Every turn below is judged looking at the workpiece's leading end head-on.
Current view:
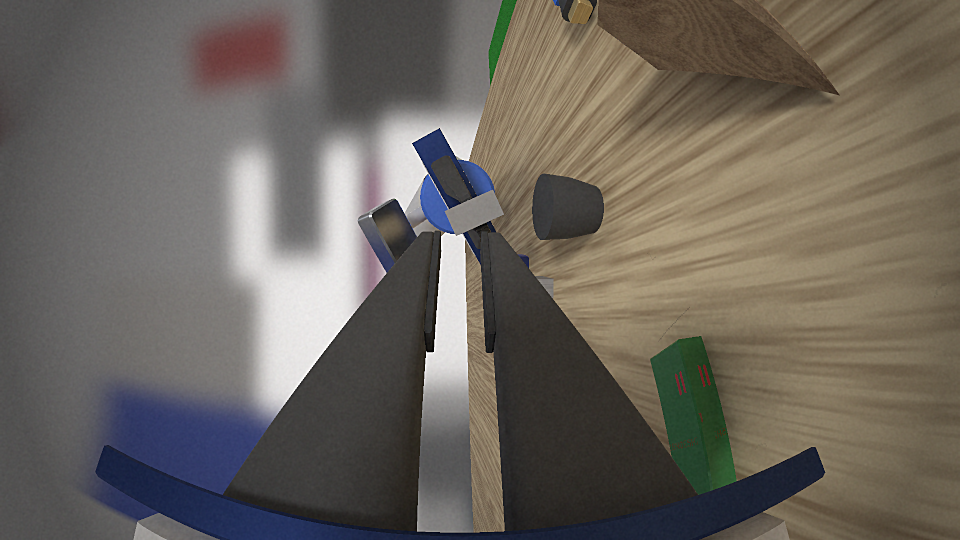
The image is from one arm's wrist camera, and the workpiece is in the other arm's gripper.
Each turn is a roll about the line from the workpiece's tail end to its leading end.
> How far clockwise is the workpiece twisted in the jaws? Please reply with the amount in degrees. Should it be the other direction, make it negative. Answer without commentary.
5

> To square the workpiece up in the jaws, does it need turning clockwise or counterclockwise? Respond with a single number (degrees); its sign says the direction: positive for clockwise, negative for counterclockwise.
-5
